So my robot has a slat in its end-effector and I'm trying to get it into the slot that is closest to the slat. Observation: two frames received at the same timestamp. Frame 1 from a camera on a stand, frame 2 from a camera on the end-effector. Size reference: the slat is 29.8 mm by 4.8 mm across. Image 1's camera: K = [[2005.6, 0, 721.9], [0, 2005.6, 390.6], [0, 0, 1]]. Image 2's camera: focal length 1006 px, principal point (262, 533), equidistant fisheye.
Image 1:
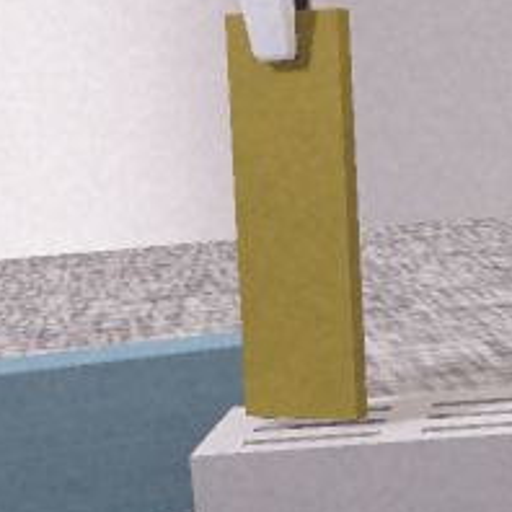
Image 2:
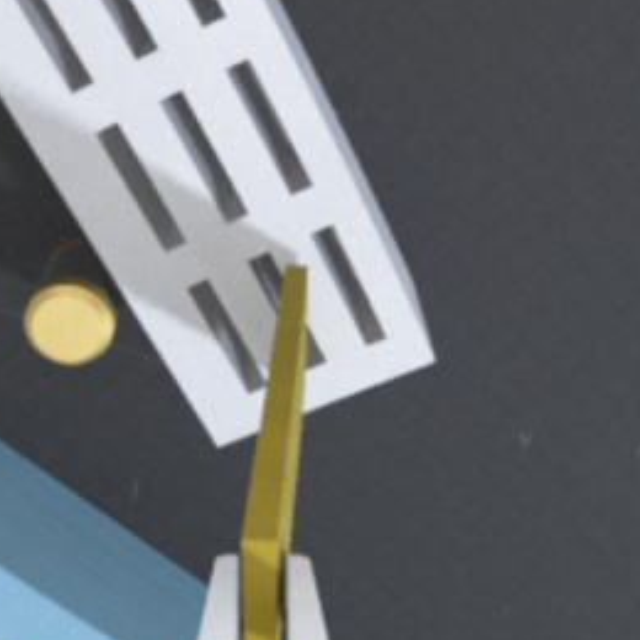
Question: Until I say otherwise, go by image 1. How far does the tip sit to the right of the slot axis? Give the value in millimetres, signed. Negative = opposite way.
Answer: -2.8

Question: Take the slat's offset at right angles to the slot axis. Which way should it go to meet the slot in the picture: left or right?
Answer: Right

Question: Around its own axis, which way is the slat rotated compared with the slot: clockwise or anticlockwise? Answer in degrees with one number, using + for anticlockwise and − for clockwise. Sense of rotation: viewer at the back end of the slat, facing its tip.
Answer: -26

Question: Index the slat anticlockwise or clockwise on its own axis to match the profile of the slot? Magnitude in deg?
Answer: 26° anticlockwise

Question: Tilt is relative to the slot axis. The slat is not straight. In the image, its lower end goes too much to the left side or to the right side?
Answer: left

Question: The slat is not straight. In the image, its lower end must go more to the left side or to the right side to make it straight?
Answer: right

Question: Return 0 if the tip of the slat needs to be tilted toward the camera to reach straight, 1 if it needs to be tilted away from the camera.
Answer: 1
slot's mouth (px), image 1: (320, 425)
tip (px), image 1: (306, 417)
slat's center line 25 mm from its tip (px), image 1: (301, 309)
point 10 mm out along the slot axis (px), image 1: (315, 382)
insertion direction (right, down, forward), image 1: [0.06, 0.98, 0.19]
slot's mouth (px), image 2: (288, 312)
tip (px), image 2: (295, 326)
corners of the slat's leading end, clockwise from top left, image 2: (285, 264), (308, 265), (305, 385), (284, 384)
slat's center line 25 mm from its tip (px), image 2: (288, 384)
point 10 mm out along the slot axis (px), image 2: (289, 334)
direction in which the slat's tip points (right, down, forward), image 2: [0.08, -0.63, 0.77]
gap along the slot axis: 2.2 mm
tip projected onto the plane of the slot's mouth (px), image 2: (295, 322)
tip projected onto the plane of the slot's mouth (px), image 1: (307, 426)
